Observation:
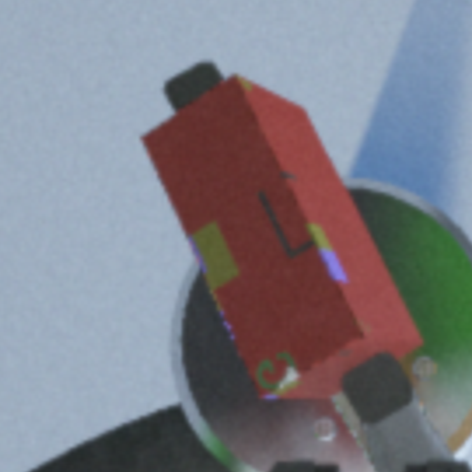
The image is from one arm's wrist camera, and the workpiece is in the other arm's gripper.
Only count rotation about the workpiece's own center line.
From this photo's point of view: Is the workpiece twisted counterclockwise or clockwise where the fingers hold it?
clockwise

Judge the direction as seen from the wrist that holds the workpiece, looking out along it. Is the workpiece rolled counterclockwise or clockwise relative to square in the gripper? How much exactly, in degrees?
4° counterclockwise

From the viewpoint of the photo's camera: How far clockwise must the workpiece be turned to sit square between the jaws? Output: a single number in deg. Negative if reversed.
-4
